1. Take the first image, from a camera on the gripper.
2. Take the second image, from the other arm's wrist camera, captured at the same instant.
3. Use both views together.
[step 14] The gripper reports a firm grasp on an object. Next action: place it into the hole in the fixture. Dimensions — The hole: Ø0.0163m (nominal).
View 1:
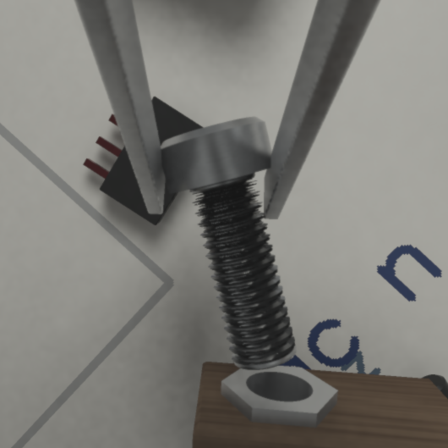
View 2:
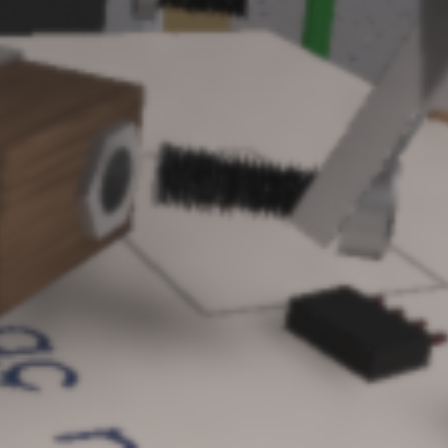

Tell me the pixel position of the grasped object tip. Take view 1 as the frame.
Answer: [265, 356]

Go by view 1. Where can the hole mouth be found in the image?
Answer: [279, 385]

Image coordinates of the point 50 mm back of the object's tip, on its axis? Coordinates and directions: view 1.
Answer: [214, 150]

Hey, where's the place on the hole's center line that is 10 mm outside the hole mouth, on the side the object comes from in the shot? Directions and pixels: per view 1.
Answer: [282, 347]

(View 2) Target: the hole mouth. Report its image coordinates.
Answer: [116, 180]

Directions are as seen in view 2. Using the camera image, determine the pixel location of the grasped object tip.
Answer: [158, 173]

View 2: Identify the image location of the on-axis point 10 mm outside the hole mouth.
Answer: [155, 190]

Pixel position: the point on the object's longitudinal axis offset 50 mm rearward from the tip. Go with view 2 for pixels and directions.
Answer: [373, 204]

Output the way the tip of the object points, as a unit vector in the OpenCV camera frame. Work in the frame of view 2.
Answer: [-0.97, -0.14, 0.22]

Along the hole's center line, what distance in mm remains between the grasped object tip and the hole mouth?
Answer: 8.4 mm

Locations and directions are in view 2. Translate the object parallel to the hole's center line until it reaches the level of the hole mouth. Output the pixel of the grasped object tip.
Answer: [125, 165]

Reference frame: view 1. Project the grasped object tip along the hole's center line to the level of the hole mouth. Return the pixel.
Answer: [262, 389]

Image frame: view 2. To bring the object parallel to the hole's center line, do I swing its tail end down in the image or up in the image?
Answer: down

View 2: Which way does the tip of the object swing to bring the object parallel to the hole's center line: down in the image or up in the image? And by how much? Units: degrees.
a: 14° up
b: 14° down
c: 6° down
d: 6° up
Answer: d

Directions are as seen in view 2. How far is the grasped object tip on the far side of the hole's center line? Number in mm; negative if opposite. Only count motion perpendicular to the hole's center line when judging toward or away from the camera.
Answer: 2.9

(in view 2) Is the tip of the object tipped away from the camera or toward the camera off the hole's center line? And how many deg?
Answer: toward, 16°

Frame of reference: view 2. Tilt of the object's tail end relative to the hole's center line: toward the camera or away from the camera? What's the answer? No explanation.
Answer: away

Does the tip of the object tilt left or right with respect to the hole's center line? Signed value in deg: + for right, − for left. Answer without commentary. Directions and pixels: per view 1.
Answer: 17
